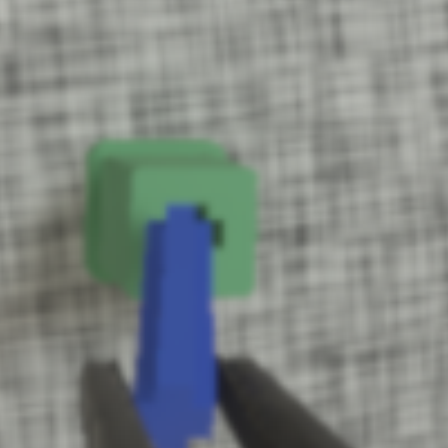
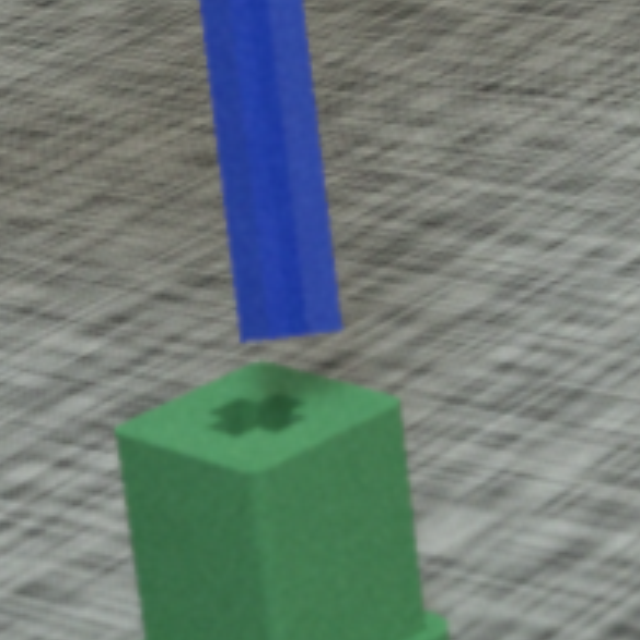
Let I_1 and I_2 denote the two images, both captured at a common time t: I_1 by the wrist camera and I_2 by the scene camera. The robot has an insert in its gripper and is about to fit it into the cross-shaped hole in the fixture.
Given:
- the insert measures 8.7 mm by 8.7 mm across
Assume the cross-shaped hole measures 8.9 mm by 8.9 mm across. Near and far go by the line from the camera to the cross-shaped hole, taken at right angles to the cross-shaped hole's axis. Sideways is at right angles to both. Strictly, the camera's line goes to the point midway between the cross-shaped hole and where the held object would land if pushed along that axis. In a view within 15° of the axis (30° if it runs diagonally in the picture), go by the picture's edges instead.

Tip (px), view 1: (178, 233)
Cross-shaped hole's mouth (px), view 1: (194, 234)
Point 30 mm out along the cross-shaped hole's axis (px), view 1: (259, 274)
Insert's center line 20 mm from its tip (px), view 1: (176, 300)
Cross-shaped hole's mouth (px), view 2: (257, 414)
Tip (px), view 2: (291, 336)
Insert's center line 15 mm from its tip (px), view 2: (271, 168)
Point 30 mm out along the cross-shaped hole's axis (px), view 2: (216, 95)
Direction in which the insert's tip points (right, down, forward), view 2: [0.12, 0.99, 0.01]
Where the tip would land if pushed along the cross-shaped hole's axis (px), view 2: (299, 401)
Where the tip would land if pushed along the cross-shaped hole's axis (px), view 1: (166, 226)
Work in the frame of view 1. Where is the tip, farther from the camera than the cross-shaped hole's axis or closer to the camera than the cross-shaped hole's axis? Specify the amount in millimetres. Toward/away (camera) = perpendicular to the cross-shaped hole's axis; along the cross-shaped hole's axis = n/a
4.1 mm closer
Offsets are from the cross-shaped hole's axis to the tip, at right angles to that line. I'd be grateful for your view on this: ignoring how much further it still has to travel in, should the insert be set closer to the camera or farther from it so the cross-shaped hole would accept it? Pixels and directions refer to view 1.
farther
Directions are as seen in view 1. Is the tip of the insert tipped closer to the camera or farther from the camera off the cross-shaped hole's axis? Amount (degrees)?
4° farther
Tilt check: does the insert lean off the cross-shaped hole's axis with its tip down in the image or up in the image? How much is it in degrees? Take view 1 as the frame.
20° up
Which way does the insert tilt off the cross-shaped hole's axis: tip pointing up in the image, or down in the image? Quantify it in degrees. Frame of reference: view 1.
20° up
